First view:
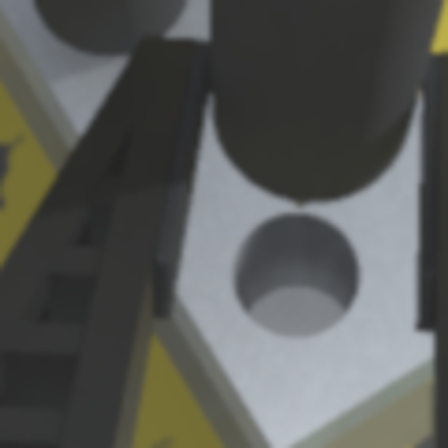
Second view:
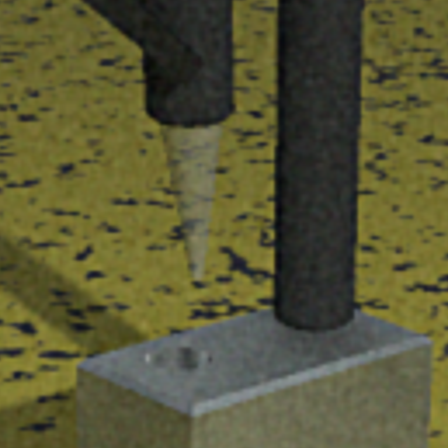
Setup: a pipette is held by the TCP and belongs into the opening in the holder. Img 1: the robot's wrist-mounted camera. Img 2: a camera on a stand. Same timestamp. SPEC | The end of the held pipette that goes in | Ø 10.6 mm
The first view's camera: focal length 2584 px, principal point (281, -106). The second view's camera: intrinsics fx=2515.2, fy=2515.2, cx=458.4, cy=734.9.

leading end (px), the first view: (300, 195)
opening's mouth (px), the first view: (296, 274)
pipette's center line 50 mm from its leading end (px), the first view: (322, 22)
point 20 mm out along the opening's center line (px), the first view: (295, 216)
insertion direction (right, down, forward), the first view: [0.01, 0.38, 0.93]
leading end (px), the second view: (196, 276)
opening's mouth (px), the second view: (178, 358)
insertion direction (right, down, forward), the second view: [-0.05, 0.88, 0.48]
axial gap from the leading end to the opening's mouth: 14.9 mm
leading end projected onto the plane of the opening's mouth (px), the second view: (196, 358)
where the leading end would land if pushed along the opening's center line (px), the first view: (300, 240)
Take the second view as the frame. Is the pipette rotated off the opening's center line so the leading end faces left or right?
right
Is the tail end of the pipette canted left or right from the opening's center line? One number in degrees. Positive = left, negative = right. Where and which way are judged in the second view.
2
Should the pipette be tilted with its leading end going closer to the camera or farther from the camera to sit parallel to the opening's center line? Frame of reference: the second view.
closer
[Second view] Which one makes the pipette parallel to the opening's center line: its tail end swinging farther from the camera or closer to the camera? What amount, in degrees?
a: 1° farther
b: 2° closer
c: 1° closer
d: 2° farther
d
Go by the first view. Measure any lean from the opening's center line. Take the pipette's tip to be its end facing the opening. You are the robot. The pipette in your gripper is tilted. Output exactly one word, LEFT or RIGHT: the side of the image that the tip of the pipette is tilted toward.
LEFT
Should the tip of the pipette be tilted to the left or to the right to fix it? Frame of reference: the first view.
The tip should be tilted to the right.
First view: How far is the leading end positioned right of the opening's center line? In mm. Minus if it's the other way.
0.4
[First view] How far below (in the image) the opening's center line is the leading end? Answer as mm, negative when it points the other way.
-3.1
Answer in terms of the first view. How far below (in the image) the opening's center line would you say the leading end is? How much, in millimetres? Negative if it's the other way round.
-3.1
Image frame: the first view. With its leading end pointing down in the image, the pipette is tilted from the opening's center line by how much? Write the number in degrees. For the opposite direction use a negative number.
-2
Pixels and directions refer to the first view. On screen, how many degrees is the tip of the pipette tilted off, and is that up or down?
2°, up
